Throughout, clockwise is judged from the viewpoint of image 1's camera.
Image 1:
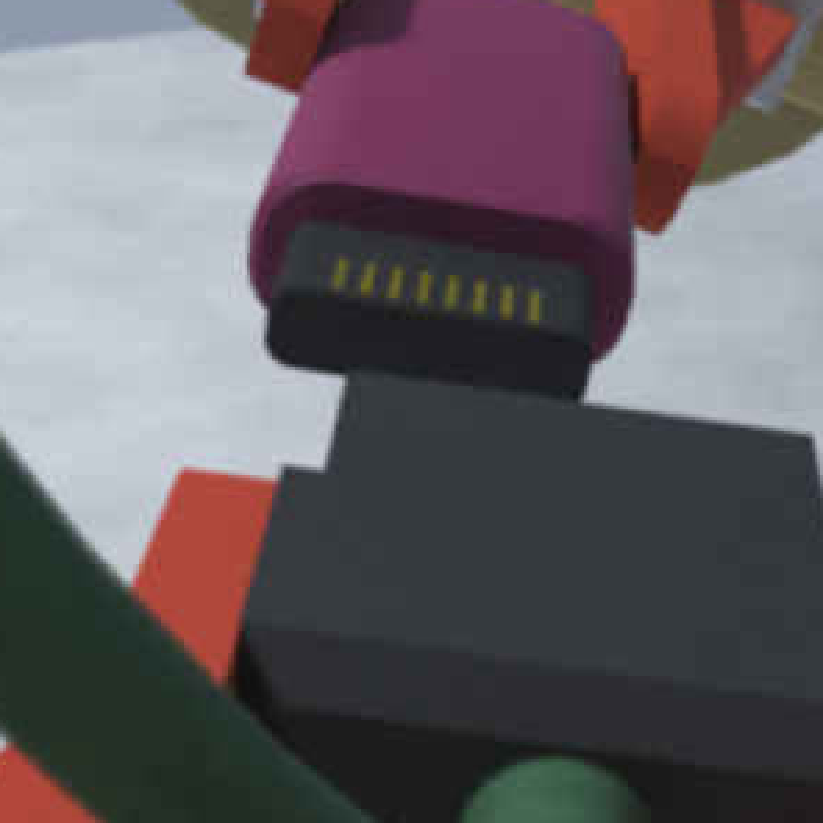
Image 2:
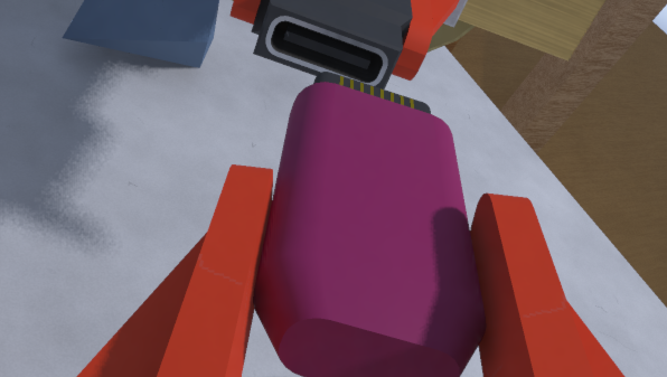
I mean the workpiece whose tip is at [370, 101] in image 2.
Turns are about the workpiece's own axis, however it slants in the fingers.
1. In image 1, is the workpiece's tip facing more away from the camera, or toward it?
toward
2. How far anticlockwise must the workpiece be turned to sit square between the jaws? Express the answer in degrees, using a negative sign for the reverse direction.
-12
